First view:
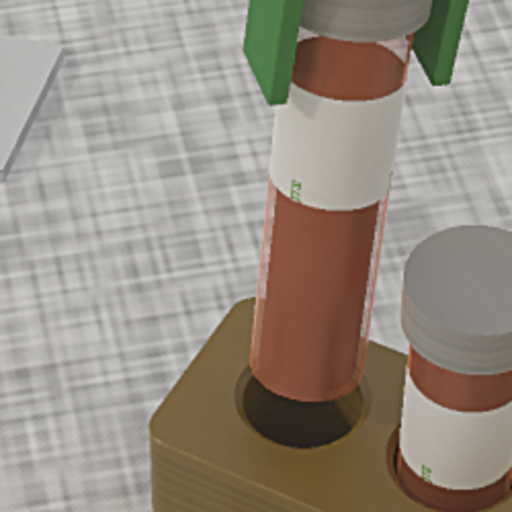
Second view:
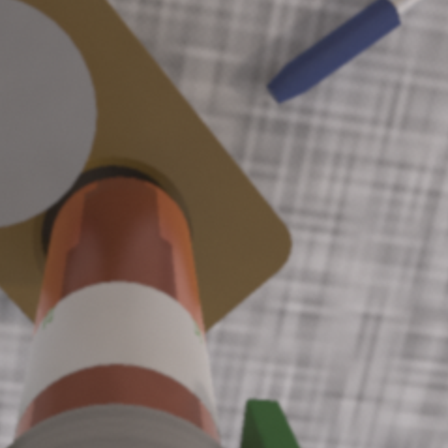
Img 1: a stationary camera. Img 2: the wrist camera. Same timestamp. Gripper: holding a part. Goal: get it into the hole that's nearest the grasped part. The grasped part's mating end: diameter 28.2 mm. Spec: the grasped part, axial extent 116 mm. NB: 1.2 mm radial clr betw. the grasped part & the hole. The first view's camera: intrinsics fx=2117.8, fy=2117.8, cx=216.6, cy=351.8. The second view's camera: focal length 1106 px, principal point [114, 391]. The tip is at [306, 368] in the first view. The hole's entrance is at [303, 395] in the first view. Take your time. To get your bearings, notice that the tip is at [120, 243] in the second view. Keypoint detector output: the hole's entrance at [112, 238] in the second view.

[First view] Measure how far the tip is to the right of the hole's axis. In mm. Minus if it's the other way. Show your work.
Tip at [306, 368], hole at [303, 395]
Gap along the axis ≈ 12.2 mm
Pushed straight in, it lands at [304, 400]
Its miss has a component of 2.0 px to the right
Scale that way ≈ 3.98 px/mm
Offset = 2.0 / 3.98 = 0.5 mm
Answer: 0.5
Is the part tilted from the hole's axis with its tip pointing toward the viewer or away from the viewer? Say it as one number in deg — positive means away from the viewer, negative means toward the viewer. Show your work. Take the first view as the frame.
If it were straight, the part would be seen about 41° from end-on
It's seen about 51° from end-on
Its back end leans 51 - 41 = 10° away from the viewer, so its tip points toward the viewer
Answer: -10
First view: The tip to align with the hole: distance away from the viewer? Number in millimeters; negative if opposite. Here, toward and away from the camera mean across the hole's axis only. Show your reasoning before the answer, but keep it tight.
The first view: tip at [306, 368], hole at [303, 395]
The second view: tip at [120, 243], hole at [112, 238]
Let g be the gap along the axis, d the offset away from the first view's camera, and s the offset to the right in the first view
s ≈ 0.5 mm
In the first view it looks 6.9 mm out along the axis: 0.65 g + 0.76 d = 6.9
In the second view it looks 0.8 mm across the axis (right is positive): -0.82 d - 0.57 s = 0.8
Solving: g = 12.2 mm, d = -1.3 mm
Answer: 1.3
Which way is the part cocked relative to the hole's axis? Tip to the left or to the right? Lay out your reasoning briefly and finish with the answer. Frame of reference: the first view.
Tip at [306, 368]
50 mm back along its center line: [327, 201]
If it were straight, that would be at [312, 224]
The difference has a component of 13.9 px to the right
At about 4.34 px/mm, that's 13.9 / 4.34 = 3.2 mm
Its back end leans asin(3.2 / 50) = 4° that way, so its tip points to the left
Answer: left
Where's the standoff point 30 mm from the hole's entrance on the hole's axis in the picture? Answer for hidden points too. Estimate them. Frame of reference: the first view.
[306, 315]
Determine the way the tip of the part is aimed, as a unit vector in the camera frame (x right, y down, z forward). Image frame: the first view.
[-0.07, 0.78, 0.62]
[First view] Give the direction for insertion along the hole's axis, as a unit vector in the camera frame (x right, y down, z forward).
[0.00, 0.66, 0.75]
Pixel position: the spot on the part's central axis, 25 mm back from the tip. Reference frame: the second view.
[119, 289]
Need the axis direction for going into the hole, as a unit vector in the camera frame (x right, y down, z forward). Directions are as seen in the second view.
[-0.12, -0.33, 0.94]
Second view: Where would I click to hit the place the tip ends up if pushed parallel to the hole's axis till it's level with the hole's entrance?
[113, 231]
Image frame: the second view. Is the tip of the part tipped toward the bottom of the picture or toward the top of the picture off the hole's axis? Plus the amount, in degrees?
8 degrees up
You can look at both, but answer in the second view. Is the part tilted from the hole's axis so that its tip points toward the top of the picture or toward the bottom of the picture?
up
